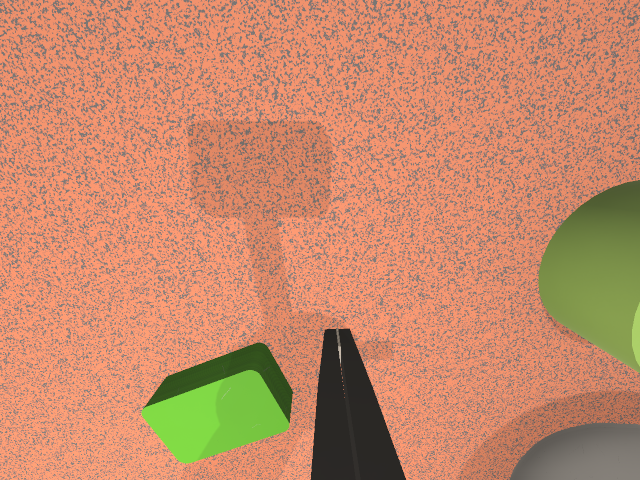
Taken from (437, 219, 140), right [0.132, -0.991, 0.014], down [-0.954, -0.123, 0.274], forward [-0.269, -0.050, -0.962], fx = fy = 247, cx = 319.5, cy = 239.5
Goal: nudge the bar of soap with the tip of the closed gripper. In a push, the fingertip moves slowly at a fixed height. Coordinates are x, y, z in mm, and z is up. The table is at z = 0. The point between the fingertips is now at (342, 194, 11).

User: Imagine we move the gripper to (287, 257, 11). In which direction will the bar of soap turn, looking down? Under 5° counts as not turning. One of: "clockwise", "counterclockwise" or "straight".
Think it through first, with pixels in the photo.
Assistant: The push goes from (337, 335) to (230, 396).
In the photo, it goes mostly left.
The center of mass is at (223, 402).
The push's line passes through the center of mass.
Pushing left, through the center of mass, slides it with almost no turn.
Answer: straight

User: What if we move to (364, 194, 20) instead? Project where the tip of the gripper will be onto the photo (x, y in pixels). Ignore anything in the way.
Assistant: (344, 312)

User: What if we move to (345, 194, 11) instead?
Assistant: (337, 331)

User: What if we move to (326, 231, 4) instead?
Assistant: (276, 343)
